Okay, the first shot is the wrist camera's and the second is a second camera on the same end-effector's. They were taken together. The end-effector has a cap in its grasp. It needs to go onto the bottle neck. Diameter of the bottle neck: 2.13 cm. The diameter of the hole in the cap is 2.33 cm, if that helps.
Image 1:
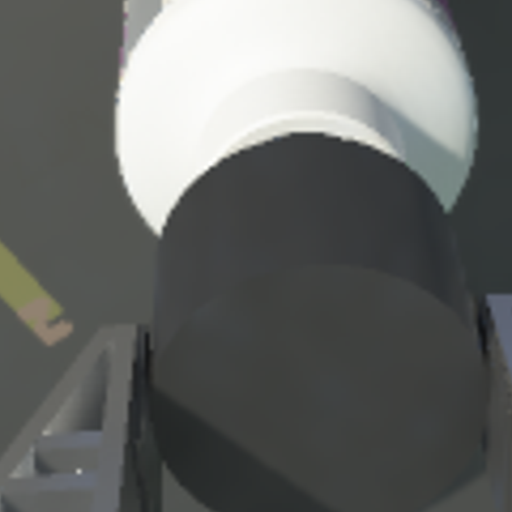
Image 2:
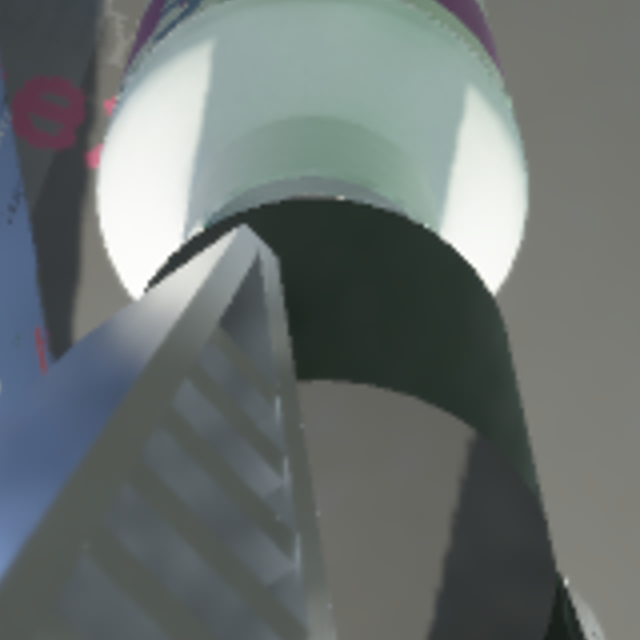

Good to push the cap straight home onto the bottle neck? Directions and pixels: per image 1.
Yes. It's lined up and straight, so slide it straight on.
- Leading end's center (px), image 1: [305, 268]
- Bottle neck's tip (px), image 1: [304, 212]
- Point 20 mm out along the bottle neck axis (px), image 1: [316, 326]
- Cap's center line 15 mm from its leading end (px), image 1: [314, 362]
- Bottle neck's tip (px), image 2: [310, 294]
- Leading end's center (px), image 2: [316, 369]
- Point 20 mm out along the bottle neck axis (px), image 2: [308, 458]
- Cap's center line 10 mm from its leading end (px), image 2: [316, 458]
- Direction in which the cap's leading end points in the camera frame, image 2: [0.00, -0.31, 0.95]
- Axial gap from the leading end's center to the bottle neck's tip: 10 mm
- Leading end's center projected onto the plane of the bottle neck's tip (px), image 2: [317, 296]
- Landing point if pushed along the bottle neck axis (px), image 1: [300, 215]
